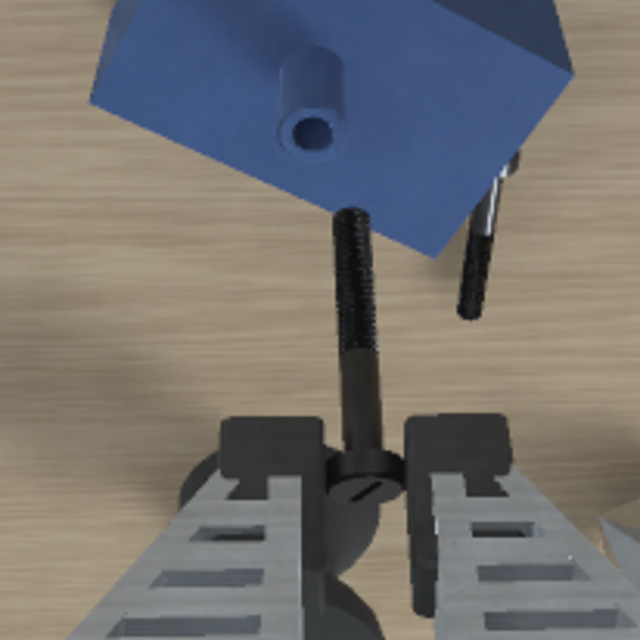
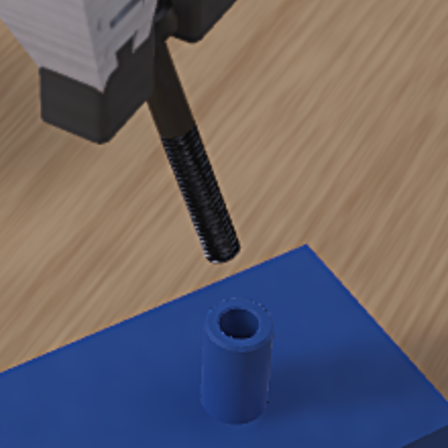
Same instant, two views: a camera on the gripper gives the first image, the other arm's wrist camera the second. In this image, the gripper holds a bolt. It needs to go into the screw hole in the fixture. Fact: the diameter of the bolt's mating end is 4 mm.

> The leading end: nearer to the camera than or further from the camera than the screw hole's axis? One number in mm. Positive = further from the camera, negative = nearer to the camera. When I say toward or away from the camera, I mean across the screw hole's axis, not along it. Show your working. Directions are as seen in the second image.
The second image: leading end at (223, 252), screw hole at (239, 322)
The first image: leading end at (351, 216), screw hole at (312, 135)
Let g be the gap along the axis, d the offset away from the second image's camera, and s the offset to the right in the second image
s ≈ -2.2 mm
In the second image it looks 7.0 mm out along the axis: 0.66 g + 0.75 d + 0.01 s = 7.0
In the first image it looks 4.1 mm across the axis (right is positive): -0.89 d - 0.45 s = 4.1
Solving: g = 14.6 mm, d = -3.5 mm
Answer: -3.5
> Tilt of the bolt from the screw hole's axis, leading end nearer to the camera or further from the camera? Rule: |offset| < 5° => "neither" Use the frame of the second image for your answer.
Nearer
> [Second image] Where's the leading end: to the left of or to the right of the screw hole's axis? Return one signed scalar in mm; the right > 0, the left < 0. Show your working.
Leading end at (223, 252), screw hole at (239, 322)
Gap along the axis ≈ 14.6 mm
Pushed straight in, it lands at (217, 344)
Its miss has a component of 20.2 px to the left
Scale that way ≈ 9.06 px/mm
Offset = 20.2 / 9.06 = 2.2 mm
Answer: -2.2
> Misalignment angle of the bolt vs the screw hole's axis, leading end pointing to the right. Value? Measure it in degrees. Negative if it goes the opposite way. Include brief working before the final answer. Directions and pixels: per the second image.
Leading end at (223, 252)
20 mm back along its center line: (165, 96)
If it were straight, that would be at (232, 108)
The difference has a component of 68.7 px to the left
At about 10.3 px/mm, that's 68.7 / 10.3 = 6.7 mm
Its tail end leans asin(6.7 / 20) = 20° that way, so its leading end points to the right
Answer: +20
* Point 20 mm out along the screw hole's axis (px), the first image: (311, 244)
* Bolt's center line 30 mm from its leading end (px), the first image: (365, 489)
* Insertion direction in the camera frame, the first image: [-0.03, -0.62, 0.78]
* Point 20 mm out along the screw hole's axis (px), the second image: (249, 193)
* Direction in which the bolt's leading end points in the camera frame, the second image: [0.33, 0.83, 0.46]
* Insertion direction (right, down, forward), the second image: [0.01, 0.78, 0.63]
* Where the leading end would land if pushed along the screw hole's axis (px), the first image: (349, 139)
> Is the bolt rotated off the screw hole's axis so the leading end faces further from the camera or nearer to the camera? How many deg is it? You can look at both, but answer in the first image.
Nearer, 21°
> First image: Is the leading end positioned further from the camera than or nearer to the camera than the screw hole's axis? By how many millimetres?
Further, 0.5 mm
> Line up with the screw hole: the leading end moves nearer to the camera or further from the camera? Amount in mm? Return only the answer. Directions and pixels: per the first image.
Nearer, 0.5 mm
